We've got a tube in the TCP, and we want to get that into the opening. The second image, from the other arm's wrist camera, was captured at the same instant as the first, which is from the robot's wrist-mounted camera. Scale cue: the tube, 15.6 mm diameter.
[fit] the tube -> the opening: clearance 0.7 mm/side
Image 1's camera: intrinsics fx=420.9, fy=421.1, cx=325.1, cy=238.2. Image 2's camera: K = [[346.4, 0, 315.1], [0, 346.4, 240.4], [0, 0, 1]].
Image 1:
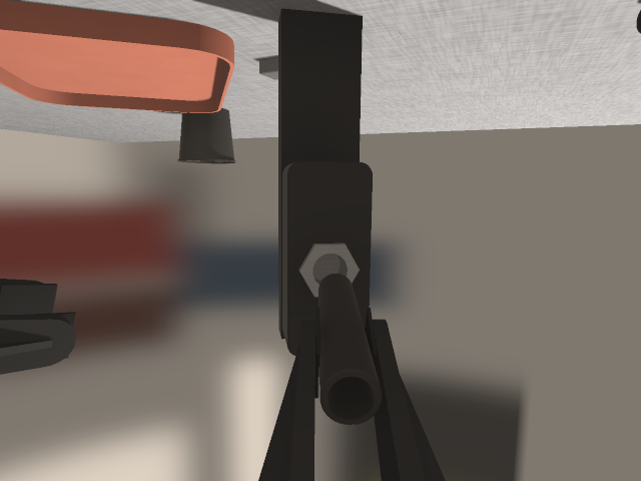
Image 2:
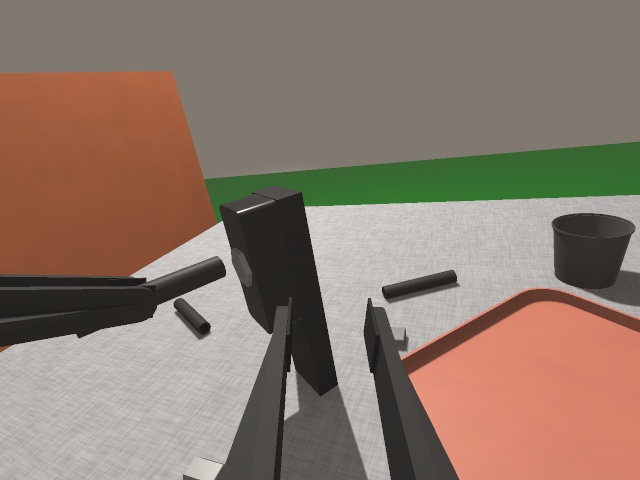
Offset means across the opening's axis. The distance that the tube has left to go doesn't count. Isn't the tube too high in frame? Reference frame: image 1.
No
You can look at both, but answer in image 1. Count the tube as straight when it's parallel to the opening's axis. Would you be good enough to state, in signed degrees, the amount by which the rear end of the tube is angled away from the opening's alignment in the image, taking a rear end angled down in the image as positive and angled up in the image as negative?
+4°
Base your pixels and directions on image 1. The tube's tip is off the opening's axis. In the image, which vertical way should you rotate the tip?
Down
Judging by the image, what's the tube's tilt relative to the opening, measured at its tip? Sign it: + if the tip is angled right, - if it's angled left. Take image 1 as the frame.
10°
